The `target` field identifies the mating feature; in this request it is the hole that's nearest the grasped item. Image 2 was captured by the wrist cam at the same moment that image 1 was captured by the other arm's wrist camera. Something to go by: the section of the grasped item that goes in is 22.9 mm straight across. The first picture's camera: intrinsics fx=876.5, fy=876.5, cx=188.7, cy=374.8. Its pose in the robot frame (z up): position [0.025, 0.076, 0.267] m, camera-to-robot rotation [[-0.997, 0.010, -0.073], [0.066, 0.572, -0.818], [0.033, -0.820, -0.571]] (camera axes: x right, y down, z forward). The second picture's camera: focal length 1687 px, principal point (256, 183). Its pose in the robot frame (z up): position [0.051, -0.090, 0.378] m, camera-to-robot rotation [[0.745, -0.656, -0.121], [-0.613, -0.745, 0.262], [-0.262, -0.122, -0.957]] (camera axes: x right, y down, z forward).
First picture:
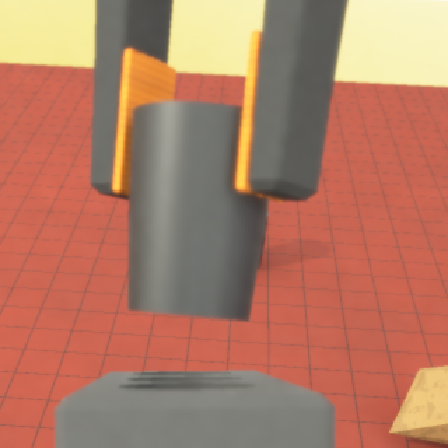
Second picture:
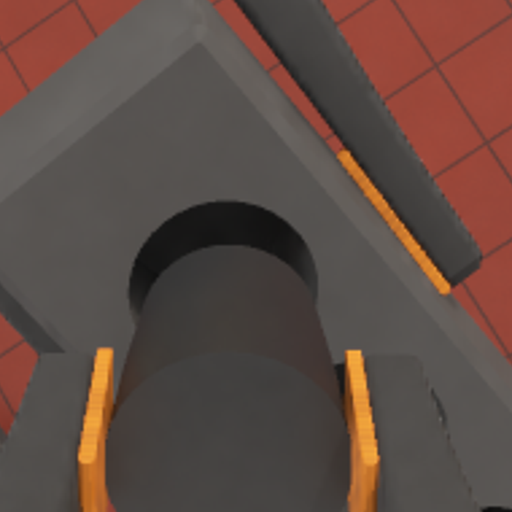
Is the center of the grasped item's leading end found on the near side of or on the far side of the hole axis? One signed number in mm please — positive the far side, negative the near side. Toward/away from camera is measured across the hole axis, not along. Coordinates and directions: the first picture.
0
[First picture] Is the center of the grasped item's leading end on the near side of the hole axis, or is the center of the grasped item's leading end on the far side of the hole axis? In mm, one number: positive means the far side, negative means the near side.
0
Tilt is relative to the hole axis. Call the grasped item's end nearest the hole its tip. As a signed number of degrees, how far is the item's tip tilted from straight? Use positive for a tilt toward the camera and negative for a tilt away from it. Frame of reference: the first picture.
-2°
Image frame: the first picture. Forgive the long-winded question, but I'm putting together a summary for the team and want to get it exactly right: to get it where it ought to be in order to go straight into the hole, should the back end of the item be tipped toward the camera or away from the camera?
Away
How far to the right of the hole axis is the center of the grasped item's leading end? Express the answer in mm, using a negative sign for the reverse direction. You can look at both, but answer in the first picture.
0
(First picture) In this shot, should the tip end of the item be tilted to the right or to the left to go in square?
It should be tilted to the right.
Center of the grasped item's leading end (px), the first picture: (188, 315)
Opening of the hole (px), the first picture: (187, 385)
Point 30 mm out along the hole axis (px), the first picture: (185, 205)
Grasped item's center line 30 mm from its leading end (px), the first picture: (204, 133)
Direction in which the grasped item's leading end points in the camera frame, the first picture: [-0.09, 0.99, 0.07]
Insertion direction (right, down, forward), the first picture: [0.01, 1.00, 0.04]
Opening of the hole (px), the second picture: (223, 291)
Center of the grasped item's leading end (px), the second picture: (229, 327)
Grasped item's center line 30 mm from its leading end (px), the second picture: (228, 454)
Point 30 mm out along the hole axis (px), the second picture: (250, 394)
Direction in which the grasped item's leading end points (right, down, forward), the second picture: [-0.01, -0.33, 0.94]
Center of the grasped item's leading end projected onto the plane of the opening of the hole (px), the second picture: (220, 290)
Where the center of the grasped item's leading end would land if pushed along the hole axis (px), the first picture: (188, 385)
